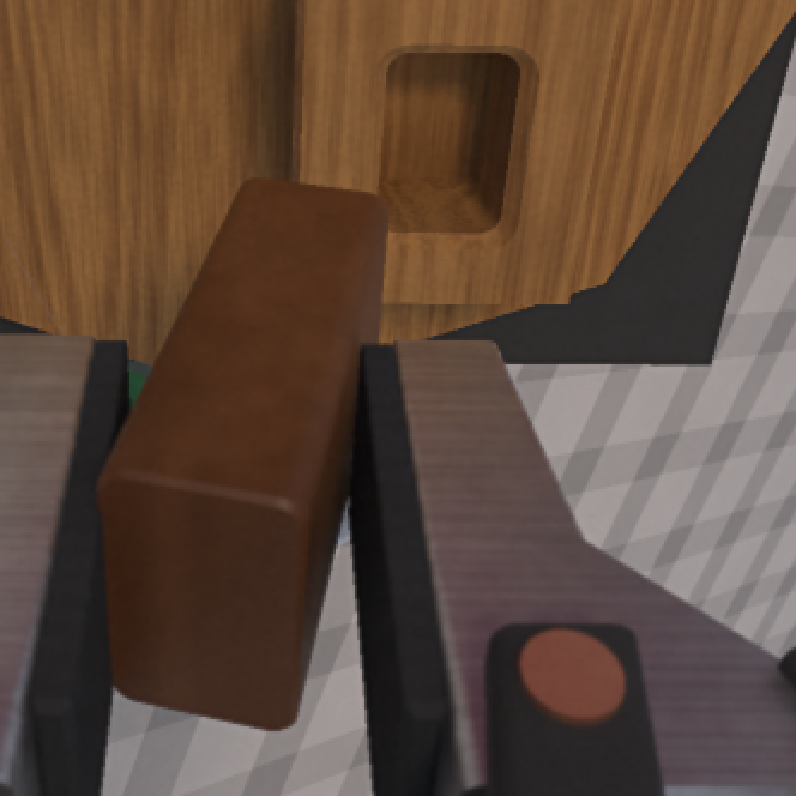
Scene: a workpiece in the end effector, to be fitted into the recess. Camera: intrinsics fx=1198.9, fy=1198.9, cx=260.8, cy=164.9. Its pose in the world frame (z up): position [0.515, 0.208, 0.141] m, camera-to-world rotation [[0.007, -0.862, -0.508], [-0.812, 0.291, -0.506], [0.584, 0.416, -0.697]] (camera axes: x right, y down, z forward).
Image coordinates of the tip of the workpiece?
(309, 286)
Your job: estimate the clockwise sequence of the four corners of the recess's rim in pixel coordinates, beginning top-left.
(389, 58), (526, 60), (501, 241), (376, 240)
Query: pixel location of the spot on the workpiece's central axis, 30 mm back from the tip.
(209, 581)
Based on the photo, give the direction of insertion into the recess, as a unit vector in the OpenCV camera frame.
[0.00, -0.51, 0.86]
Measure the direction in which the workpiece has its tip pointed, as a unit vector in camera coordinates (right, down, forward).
[0.22, -0.48, 0.85]
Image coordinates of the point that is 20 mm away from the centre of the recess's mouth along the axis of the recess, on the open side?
(482, 278)
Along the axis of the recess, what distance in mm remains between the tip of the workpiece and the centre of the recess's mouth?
21.3 mm
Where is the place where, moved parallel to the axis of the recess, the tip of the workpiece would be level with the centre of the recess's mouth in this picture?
(300, 152)
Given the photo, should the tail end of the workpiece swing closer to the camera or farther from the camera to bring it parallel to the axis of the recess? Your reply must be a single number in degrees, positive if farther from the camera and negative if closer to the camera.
+3
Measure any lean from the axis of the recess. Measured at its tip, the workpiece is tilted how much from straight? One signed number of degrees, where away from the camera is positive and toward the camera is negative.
+3°
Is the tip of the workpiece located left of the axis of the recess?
yes
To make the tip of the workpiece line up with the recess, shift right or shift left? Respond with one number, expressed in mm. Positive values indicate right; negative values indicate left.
+13.5
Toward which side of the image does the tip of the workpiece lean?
Right
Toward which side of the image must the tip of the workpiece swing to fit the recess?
Left
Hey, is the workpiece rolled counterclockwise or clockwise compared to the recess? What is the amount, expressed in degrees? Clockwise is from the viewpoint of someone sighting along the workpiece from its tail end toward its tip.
0°
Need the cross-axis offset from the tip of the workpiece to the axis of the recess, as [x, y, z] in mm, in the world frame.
[-0.1, -11.3, 8.1]
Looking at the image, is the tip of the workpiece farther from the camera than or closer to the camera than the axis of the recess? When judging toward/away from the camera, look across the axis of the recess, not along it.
closer
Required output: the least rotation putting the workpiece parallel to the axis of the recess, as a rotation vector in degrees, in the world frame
[13, -1, 0]
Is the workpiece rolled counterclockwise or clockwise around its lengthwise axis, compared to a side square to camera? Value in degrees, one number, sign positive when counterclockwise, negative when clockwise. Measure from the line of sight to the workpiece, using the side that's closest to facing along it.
+13
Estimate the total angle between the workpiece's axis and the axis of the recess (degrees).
13°
